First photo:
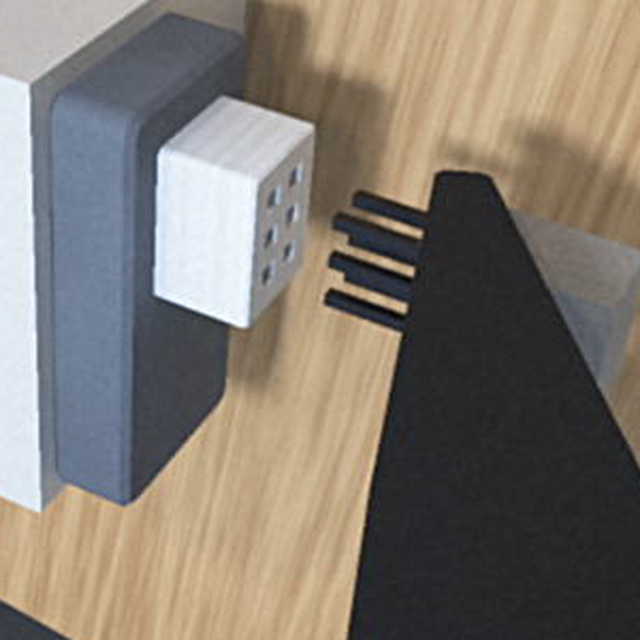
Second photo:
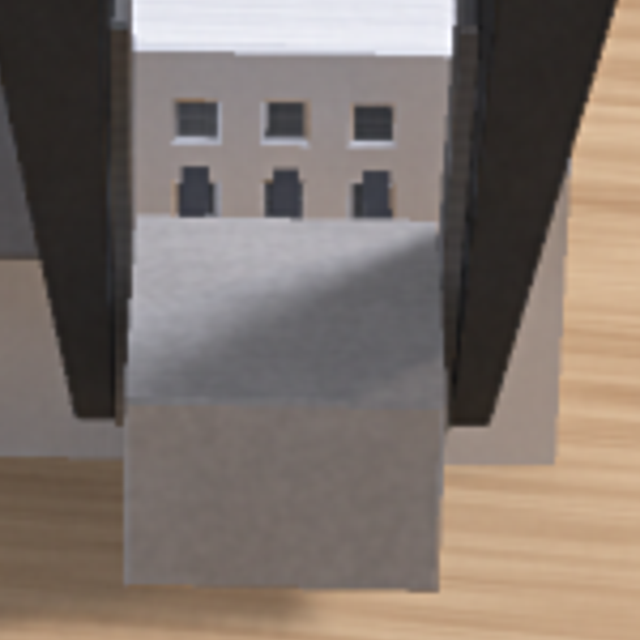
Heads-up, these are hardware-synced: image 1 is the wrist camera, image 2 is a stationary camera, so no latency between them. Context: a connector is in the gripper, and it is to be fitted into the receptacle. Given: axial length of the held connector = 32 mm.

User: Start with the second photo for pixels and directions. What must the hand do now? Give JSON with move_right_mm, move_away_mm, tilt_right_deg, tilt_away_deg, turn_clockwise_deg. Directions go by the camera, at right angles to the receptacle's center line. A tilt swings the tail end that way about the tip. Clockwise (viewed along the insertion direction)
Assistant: {"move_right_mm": 0.0, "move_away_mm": -0.1, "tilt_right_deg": 0, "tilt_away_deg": 0, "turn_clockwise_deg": 0}
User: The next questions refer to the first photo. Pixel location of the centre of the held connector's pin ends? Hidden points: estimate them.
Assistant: (340, 247)
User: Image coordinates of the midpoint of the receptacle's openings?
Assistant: (281, 227)
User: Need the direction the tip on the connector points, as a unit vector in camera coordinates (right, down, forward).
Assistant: [-0.90, -0.31, 0.31]
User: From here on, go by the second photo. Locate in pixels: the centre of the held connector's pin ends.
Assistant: (284, 220)
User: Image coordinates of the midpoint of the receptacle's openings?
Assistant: (284, 163)
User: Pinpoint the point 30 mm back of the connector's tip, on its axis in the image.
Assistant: (283, 481)
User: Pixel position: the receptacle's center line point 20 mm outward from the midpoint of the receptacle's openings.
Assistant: (285, 323)
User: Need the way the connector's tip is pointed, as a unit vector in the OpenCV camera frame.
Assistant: [0.04, -0.48, 0.88]
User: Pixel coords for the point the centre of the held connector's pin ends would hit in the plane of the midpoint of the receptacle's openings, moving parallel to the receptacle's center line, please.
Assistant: (284, 165)
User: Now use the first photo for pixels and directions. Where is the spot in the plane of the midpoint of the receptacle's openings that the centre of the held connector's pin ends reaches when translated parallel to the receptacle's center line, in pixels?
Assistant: (282, 226)
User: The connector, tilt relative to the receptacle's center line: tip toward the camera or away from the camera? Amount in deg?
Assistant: 0 degrees
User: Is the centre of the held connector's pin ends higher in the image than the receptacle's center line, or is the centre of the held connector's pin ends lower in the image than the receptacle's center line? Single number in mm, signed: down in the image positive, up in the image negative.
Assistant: -0.1
